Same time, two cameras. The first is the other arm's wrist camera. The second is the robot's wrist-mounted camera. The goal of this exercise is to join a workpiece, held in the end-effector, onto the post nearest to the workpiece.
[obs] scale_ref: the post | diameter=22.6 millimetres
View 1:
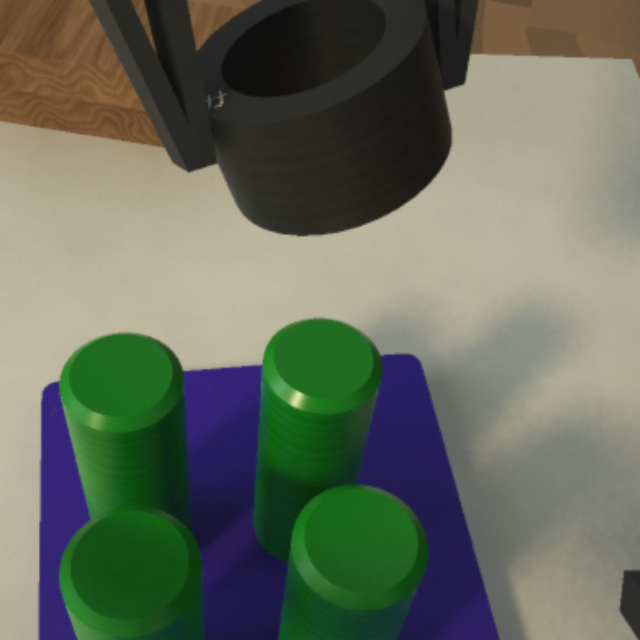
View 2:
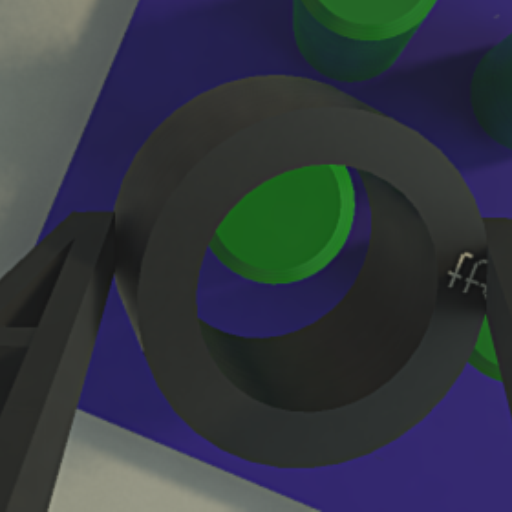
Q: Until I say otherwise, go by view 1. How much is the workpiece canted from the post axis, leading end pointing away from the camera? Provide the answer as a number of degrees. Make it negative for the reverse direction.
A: -2
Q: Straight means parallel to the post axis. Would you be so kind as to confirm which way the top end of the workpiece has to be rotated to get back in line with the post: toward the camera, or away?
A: Toward
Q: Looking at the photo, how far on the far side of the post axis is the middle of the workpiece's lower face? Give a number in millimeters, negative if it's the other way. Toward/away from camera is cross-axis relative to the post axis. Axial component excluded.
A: 2.4
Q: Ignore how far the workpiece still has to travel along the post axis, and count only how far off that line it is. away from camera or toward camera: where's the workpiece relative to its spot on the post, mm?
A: away from camera, 2.4 mm
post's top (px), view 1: (323,357)
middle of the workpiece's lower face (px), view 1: (339,159)
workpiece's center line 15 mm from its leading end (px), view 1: (311,71)
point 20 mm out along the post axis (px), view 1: (334,285)
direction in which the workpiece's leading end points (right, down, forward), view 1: [0.31, 0.63, 0.72]
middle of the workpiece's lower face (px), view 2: (268,231)
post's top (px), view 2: (275,202)
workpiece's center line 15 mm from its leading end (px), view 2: (307,274)
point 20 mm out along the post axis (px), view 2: (272,202)
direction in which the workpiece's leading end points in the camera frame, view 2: [-0.26, -0.07, 0.96]
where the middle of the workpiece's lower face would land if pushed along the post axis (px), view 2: (275,224)
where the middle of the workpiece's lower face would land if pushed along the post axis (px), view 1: (315,346)
